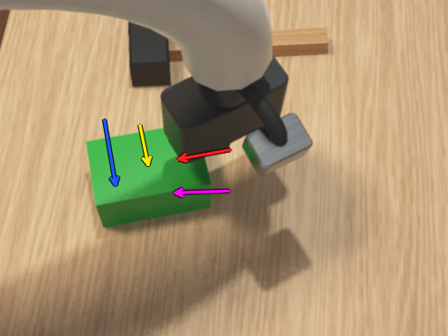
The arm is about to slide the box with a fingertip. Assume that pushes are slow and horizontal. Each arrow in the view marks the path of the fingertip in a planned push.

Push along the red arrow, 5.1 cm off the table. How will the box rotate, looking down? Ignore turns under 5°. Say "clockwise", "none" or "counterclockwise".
none
